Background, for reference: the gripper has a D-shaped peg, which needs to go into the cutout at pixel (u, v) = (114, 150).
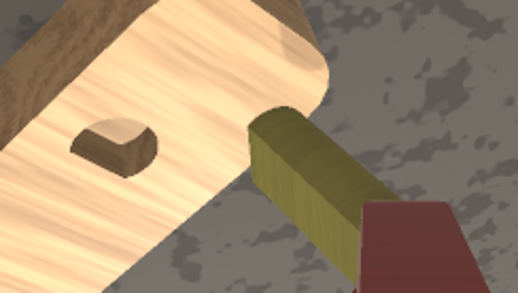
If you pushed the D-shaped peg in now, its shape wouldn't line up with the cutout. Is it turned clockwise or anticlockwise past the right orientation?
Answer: It's turned clockwise past it.

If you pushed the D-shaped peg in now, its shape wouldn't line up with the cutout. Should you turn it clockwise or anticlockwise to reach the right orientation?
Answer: Turn it anticlockwise.

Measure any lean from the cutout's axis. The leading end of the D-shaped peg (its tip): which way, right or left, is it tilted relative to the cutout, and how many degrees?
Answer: Left, 20.6°

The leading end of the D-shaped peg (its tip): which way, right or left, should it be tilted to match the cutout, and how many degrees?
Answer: Right, 20.6°

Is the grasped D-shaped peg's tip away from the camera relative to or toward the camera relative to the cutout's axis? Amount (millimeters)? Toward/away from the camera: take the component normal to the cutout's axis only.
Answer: toward, 2 mm

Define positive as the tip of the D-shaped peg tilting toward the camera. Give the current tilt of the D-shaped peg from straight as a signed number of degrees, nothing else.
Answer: -5.3
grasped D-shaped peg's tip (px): (270, 144)
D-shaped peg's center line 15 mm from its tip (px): (337, 207)
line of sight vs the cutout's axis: 45.5°
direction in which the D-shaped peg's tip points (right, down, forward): [-0.55, -0.45, 0.70]
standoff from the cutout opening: 7 mm
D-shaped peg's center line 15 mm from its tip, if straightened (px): (299, 230)
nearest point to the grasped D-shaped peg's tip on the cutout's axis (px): (120, 190)
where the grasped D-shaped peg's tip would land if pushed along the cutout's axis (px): (258, 107)
